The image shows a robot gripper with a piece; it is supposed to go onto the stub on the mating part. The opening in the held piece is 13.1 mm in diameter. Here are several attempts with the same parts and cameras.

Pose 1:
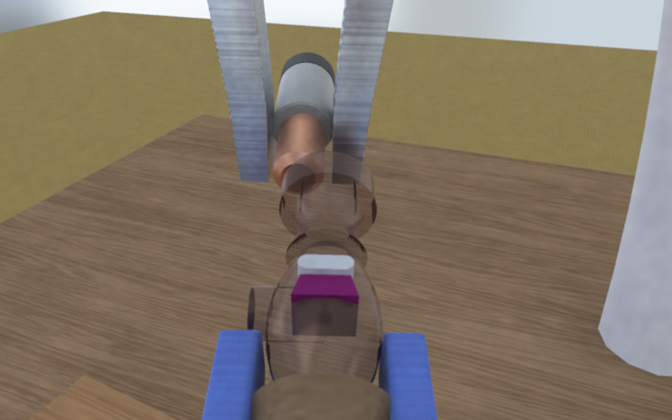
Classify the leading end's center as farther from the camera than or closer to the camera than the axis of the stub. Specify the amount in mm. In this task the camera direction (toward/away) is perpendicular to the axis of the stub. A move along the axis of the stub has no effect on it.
1.1 mm farther
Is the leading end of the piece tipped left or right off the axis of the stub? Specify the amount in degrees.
0°
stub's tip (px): x=297, y=178

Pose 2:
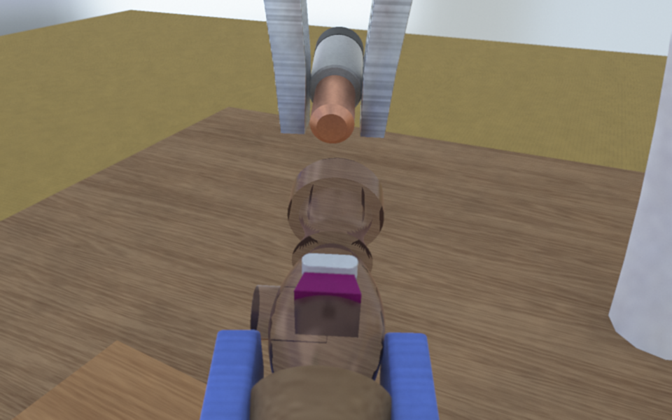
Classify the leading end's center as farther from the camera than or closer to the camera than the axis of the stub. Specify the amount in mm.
3.2 mm farther
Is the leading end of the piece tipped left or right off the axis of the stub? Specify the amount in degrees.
0°
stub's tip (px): x=331, y=127

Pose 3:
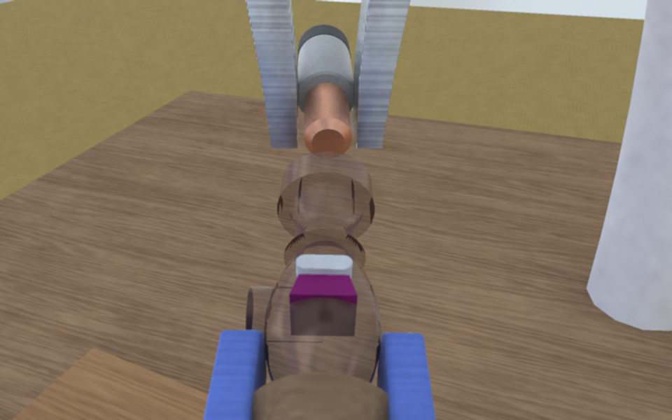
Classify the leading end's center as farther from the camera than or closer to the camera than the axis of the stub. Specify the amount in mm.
2.5 mm farther
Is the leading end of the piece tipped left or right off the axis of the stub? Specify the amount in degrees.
2° right
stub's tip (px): x=328, y=143

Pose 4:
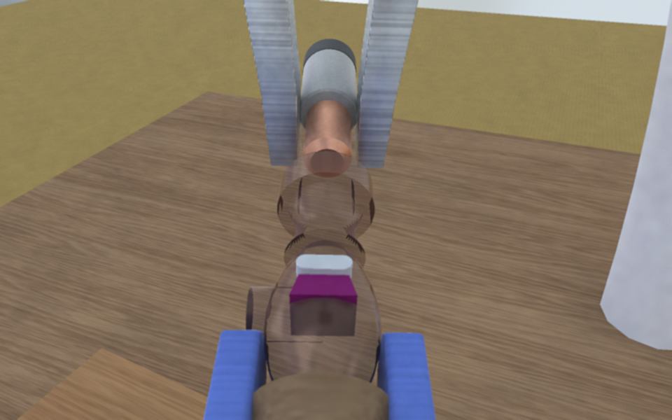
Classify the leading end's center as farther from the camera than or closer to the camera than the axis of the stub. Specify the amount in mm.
0.0 mm
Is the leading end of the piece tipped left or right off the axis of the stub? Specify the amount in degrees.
0°
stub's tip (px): x=327, y=162

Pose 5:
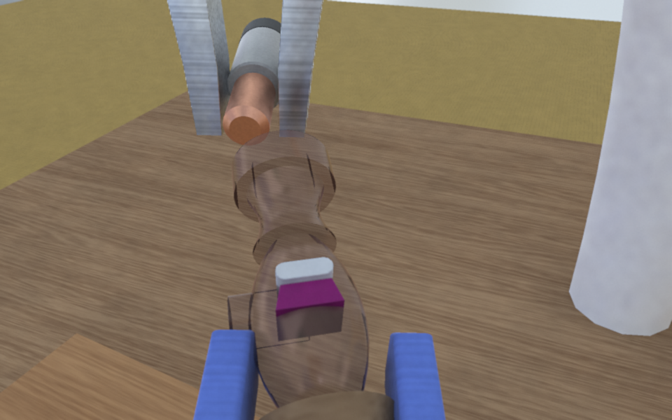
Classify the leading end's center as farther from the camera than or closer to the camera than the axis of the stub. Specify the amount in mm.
8.2 mm closer
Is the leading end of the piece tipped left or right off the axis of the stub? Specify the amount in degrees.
13° left
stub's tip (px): x=245, y=130

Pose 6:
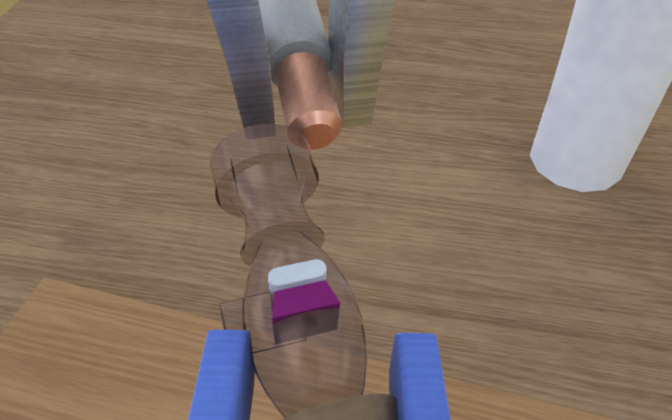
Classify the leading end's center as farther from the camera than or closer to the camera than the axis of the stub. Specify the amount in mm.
0.9 mm farther
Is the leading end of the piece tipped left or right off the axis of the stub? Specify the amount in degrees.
4° left
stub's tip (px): x=316, y=137

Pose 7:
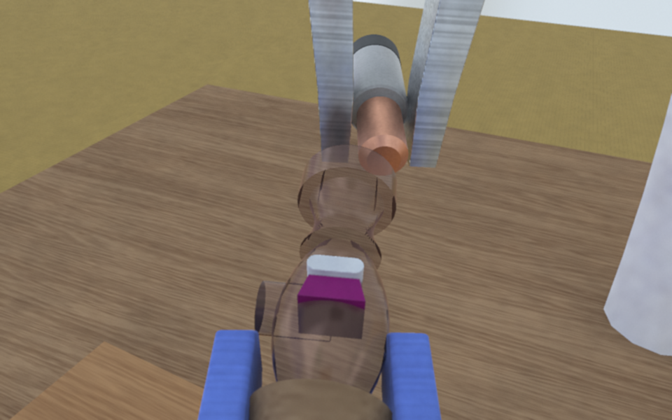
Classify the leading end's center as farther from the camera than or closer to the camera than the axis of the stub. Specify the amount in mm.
1.2 mm closer
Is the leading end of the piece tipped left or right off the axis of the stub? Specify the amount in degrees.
6° right
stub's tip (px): x=383, y=160

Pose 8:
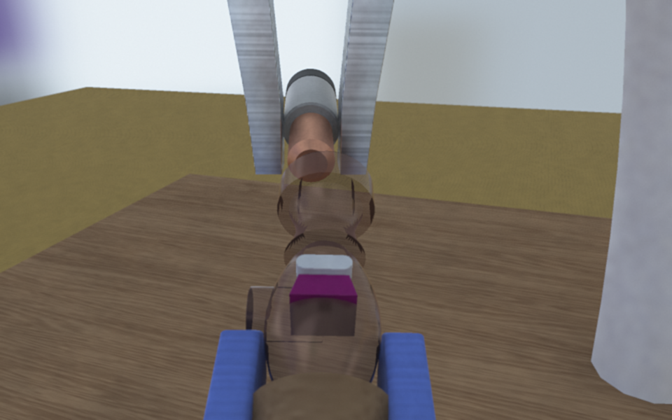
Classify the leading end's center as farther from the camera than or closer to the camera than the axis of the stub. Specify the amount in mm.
0.0 mm
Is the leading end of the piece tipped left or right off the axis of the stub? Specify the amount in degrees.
3° right
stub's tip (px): x=311, y=164
